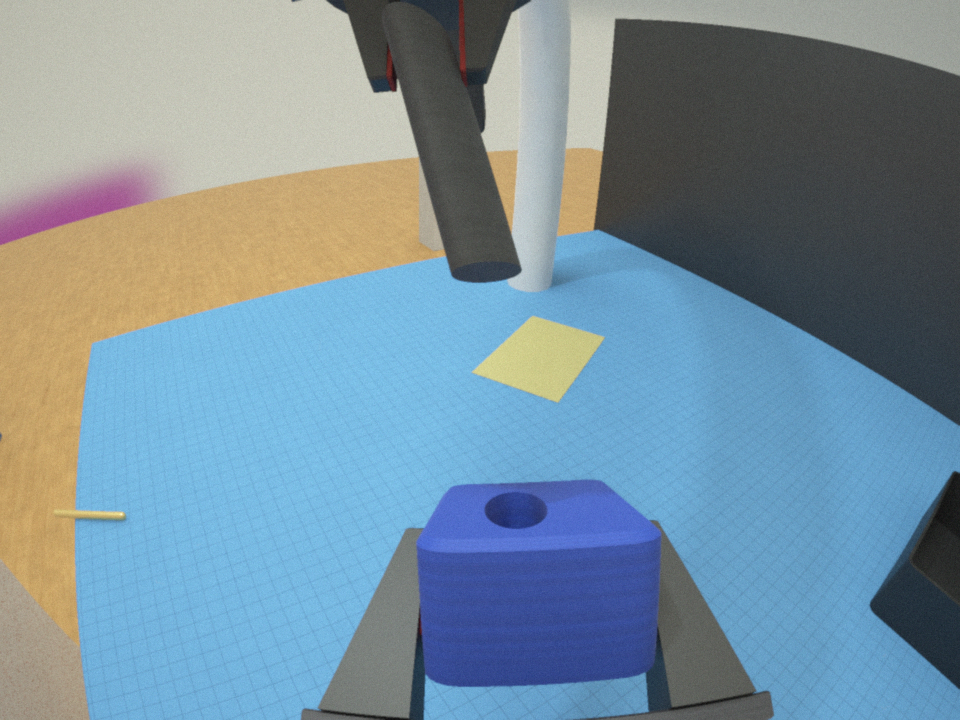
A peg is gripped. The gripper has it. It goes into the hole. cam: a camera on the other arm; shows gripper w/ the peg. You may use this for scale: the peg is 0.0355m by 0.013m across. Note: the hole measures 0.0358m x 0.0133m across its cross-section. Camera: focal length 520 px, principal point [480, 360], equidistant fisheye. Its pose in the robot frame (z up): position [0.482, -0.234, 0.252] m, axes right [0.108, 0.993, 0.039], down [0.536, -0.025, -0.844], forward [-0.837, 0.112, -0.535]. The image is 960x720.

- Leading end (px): [489, 273]
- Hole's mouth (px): [515, 507]
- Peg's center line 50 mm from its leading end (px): [435, 86]
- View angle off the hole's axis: 77.5°

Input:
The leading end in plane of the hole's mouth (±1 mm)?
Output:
No
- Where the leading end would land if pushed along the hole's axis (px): [497, 502]

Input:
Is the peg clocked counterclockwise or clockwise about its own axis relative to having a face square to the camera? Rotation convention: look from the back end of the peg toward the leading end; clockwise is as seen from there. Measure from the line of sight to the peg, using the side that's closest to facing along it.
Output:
Clockwise

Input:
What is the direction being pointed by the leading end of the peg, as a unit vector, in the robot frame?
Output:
[0.55, 0.24, -0.80]

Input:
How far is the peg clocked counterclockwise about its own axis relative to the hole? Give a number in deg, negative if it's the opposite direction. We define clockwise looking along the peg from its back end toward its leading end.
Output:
-17.0

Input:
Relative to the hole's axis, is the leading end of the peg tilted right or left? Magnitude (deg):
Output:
Right, 13.3°

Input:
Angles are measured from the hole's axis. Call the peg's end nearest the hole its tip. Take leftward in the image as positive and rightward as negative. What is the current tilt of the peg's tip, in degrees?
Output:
-13.3°

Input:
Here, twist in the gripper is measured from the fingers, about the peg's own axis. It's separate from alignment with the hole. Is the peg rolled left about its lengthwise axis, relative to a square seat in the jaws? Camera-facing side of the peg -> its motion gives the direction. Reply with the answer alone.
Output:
Yes

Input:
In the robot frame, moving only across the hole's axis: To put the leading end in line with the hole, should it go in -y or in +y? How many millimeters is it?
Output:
+y, 3.0 mm

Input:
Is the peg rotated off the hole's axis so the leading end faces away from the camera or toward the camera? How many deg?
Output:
Away, 4.0°

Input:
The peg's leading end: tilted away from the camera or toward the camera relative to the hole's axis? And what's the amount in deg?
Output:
Away, 4.0°

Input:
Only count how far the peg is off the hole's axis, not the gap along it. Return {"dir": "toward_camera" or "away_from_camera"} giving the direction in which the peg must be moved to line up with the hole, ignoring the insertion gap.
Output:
{"dir": "toward_camera"}

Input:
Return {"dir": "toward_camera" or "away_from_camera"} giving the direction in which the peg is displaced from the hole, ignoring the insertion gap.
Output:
{"dir": "away_from_camera"}

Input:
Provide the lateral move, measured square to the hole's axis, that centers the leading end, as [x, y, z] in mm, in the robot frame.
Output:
[5.1, 3.0, 3.8]

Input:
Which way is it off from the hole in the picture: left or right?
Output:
Left

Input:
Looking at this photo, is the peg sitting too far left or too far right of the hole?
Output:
It's sitting too far left.

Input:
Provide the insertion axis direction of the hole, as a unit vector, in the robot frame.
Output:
[0.59, 0.00, -0.80]
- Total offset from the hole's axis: 7.0 mm
